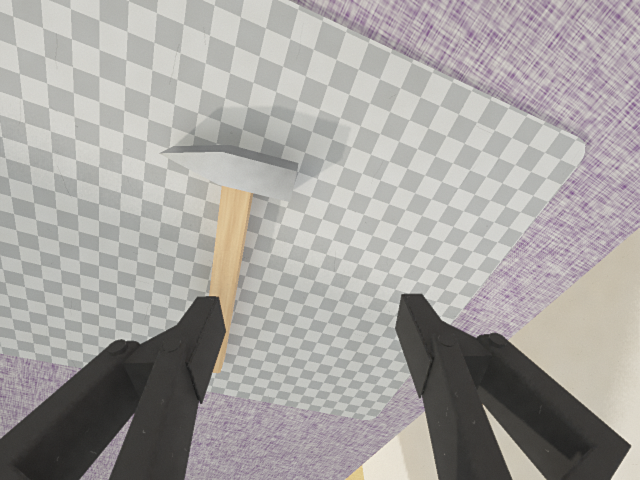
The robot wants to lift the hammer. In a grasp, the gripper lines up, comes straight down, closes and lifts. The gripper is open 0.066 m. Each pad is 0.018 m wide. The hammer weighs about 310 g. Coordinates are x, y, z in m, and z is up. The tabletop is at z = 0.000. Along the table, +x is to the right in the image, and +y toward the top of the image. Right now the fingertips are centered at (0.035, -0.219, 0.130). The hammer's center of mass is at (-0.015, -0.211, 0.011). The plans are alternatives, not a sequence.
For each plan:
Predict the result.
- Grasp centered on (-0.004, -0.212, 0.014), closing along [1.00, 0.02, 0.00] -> It's held firmly, and lifts cleanly.
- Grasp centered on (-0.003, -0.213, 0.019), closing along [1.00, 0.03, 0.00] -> It slips out as the fingers close.
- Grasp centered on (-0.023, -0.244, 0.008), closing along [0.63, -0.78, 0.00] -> It's held firmly, and lifts cleanly.
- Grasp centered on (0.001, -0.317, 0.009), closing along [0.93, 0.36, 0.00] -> A finger hits the hammer on the way in.
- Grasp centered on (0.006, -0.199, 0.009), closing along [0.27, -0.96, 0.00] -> It's held firmly, and lifts cleanly.
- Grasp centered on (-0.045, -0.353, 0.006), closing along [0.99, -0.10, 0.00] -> It swings in the fingers, since they grip too far from its center of mass.
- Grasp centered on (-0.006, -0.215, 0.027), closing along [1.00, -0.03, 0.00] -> The fingers miss it, and close on air.
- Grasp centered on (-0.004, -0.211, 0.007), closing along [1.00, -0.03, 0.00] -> It's held firmly, and lifts cleanly.
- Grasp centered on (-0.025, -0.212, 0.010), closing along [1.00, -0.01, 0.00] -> A finger hits the hammer on the way in.
